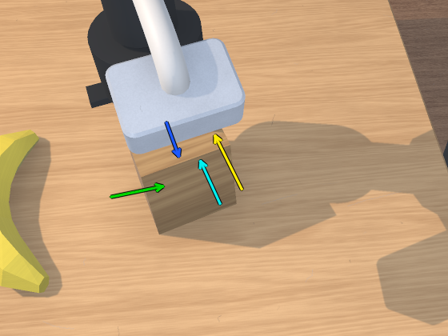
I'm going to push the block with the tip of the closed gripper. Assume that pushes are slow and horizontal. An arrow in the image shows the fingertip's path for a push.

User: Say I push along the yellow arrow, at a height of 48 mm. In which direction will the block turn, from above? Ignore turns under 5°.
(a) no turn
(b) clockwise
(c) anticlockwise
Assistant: c
